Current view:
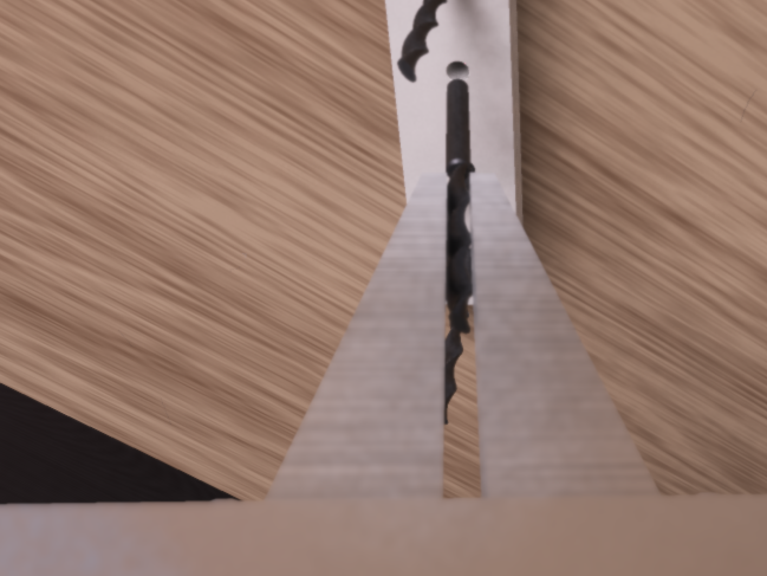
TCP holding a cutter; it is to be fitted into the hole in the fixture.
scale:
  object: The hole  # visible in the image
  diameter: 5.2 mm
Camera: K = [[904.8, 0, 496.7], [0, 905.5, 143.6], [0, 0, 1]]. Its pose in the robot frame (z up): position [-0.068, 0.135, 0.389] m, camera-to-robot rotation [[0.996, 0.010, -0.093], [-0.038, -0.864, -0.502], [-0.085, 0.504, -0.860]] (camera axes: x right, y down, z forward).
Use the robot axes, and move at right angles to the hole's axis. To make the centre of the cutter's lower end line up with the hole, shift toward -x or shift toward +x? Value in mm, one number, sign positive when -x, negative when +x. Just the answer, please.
2.2
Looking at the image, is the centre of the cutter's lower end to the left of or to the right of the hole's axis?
Right
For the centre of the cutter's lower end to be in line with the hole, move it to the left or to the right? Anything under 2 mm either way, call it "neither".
neither
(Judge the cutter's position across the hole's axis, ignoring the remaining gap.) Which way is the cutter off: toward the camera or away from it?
Toward the camera, 4.6 mm.
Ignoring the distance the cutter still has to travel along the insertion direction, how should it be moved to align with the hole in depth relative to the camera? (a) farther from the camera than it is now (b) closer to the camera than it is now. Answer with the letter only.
a
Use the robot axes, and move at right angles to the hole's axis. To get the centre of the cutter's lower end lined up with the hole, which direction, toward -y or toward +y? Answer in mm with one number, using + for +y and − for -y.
-4.2
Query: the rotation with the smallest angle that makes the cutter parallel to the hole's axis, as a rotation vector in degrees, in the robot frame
[-1, -7, 0]
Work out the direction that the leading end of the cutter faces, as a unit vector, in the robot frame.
[-0.13, 0.02, -0.99]
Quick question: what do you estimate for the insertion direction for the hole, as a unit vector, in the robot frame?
[0.00, 0.00, -1.00]
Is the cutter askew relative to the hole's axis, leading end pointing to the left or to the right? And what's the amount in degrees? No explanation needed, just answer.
Left, 7°
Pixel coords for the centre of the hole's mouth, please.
(457, 72)
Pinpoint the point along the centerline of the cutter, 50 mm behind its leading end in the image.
(458, 228)
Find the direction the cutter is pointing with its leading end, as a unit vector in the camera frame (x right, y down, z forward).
[-0.04, -0.52, 0.86]
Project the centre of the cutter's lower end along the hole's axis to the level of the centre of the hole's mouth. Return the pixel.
(466, 55)
